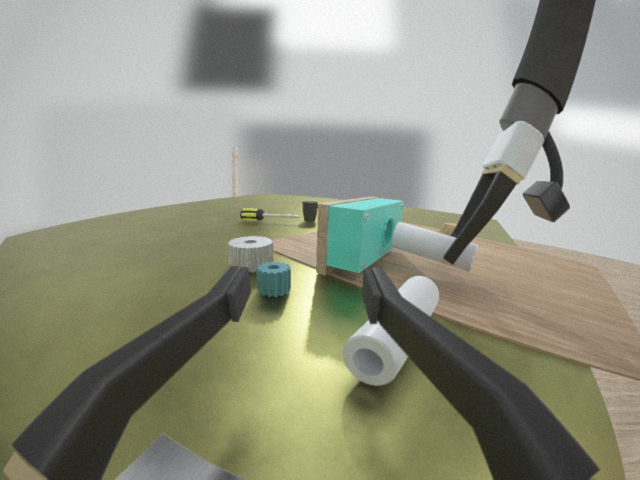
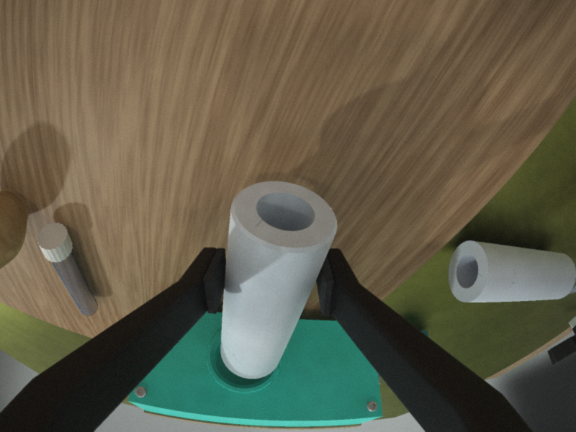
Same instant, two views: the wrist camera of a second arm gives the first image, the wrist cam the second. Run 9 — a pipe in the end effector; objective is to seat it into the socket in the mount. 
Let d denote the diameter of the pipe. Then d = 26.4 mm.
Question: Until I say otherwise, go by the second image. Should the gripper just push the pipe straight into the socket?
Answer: No. Tilt the pipe's back end 2° to the left and 6° toward the viewer, pivoting on its leading end. Shift the pipe 2.8 mm to the left. Then slide it straight in.
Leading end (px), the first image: (396, 234)
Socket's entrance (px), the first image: (389, 232)
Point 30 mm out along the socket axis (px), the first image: (417, 237)
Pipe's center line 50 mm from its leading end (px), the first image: (444, 249)
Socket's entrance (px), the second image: (243, 356)
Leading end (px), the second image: (250, 351)
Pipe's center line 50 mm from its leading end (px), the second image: (267, 284)
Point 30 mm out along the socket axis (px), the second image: (245, 333)
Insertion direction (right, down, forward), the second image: [-0.15, 0.69, 0.71]
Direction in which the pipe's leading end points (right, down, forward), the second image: [-0.20, 0.75, 0.63]
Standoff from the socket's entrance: 8.8 mm
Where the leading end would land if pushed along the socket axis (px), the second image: (249, 357)
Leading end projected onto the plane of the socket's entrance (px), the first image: (388, 233)
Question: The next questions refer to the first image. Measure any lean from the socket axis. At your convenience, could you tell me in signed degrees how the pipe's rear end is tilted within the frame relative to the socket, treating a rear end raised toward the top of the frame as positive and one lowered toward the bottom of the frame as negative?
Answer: -6°
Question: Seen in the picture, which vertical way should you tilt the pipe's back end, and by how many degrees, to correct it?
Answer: Up, 6°
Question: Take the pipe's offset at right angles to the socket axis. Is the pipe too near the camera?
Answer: Yes
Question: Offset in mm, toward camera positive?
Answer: 2.8 mm
